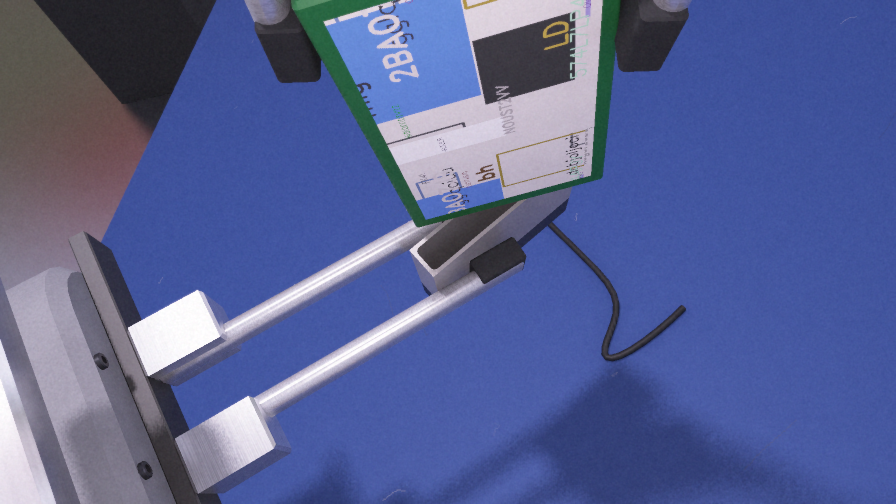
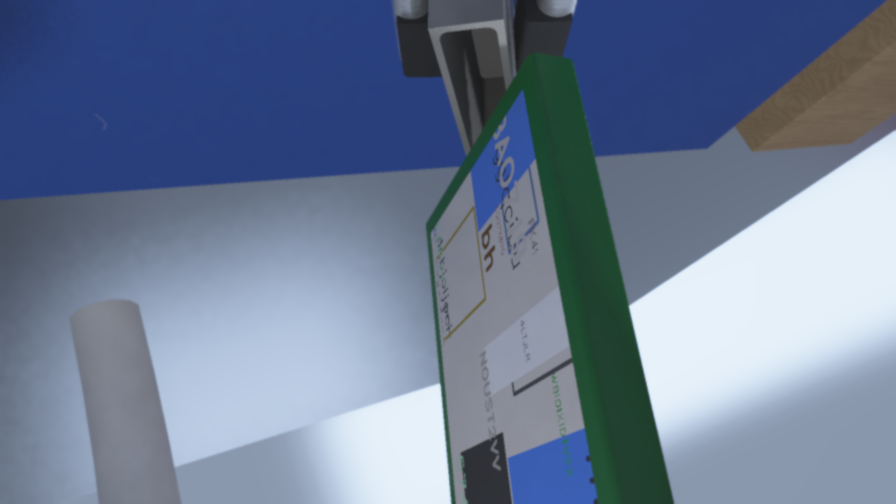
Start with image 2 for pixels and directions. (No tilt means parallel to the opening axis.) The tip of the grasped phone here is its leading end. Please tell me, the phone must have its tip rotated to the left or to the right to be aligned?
To the right.
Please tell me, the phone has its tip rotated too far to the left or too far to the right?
Too far to the left.
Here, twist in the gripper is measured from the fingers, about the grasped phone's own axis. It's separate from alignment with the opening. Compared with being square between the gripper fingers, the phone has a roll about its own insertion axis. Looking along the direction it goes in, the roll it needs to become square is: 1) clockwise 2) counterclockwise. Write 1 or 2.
1
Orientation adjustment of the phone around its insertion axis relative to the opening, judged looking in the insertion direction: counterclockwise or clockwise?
counterclockwise
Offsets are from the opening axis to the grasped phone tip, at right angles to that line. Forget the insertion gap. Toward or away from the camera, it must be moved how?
Toward the camera
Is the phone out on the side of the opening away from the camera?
Yes
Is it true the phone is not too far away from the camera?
No
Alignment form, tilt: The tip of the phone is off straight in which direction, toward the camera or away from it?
The tip is off straight by 4° away from the camera.
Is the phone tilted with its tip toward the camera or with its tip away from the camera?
It's tilted 4° with its tip away from the camera.
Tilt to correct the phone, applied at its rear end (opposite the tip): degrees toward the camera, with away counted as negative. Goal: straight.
-4°
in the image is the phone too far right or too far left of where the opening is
too far left
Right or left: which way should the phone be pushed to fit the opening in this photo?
It should be pushed to the right.
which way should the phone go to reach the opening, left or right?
right
